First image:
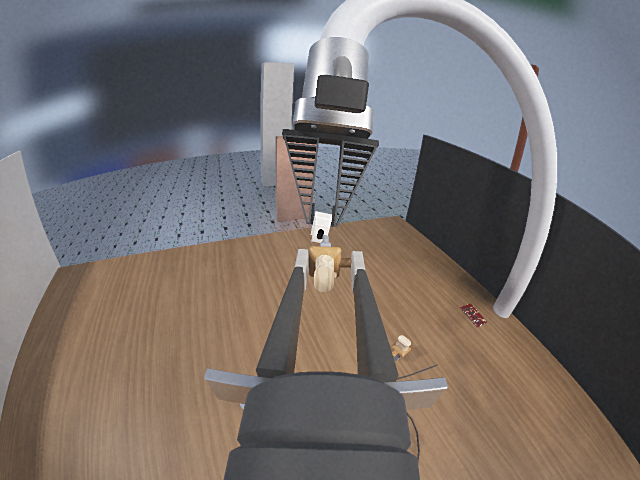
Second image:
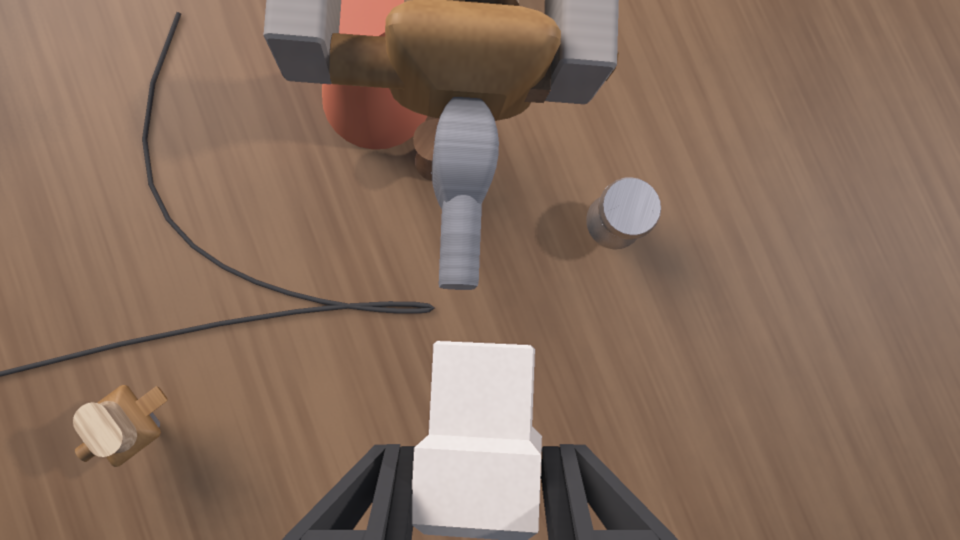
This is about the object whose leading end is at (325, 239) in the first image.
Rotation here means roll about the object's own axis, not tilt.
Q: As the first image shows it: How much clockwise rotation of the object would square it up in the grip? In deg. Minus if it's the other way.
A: 0
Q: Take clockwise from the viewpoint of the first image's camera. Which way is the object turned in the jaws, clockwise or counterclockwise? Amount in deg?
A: 0 deg
